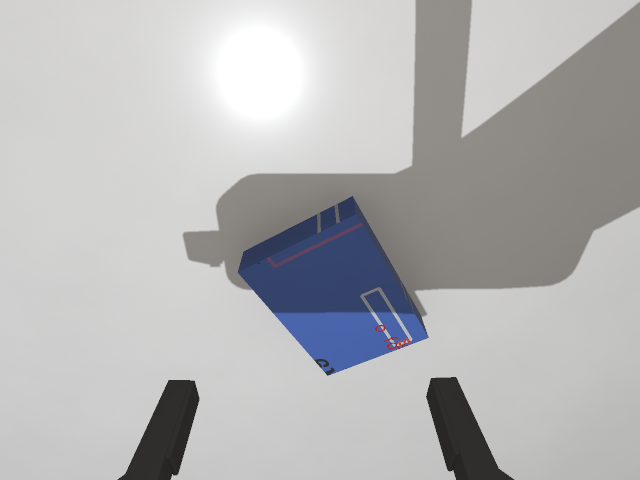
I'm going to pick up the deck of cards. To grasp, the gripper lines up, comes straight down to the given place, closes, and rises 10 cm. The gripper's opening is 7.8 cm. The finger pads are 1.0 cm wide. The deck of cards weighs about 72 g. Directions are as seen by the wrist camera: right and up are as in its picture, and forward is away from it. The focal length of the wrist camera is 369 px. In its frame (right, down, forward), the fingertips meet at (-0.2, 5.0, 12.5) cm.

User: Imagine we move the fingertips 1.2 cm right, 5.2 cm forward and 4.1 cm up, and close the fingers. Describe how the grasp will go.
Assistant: A finger hits the deck of cards on the way in.

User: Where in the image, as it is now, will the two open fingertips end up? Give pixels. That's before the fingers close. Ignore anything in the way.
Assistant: (258, 260) and (420, 259)

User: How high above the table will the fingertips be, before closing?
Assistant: 0.9 cm

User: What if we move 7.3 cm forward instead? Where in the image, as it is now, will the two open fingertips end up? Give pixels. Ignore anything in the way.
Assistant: (242, 333) and (388, 332)

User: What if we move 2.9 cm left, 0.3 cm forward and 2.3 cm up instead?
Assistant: (114, 319) and (341, 317)
